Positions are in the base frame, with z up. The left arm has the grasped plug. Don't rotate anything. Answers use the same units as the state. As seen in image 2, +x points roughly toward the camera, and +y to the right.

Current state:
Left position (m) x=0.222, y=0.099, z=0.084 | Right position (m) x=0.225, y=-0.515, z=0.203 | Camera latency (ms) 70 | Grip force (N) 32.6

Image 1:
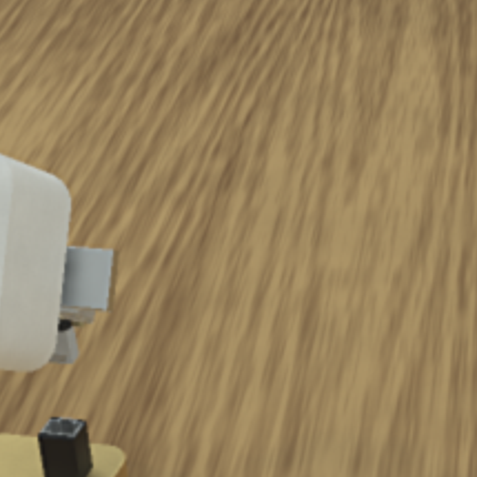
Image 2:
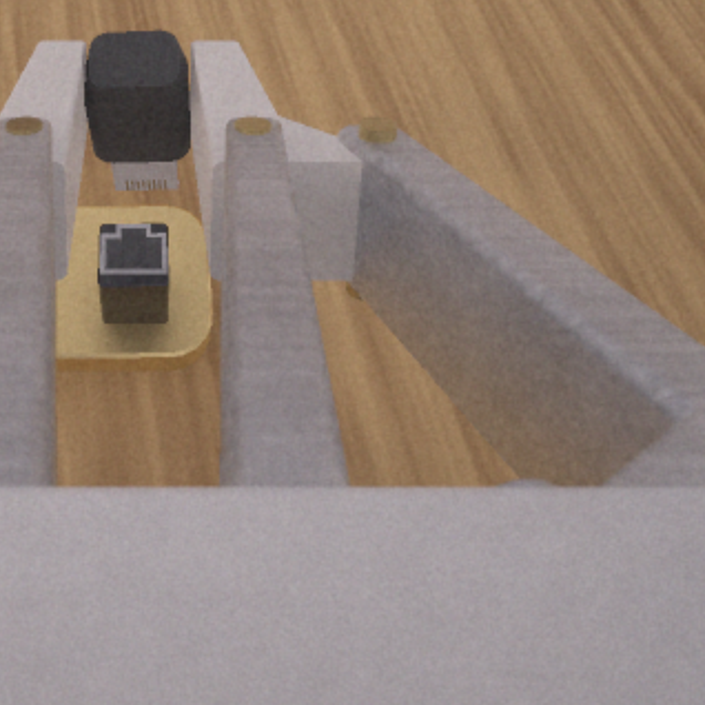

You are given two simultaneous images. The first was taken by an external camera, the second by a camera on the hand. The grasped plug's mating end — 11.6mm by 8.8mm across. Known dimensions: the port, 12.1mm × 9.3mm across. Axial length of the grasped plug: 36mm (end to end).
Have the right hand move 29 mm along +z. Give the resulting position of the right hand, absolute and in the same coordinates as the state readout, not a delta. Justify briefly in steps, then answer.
Now at x=0.225, y=-0.515, z=0.203
Move by x=0.000, y=0.000, z=0.029
x: 0.225 + 0.000 = 0.225
y: -0.515 + 0.000 = -0.515
z: 0.203 + 0.029 = 0.232
Final answer: x=0.225, y=-0.515, z=0.232
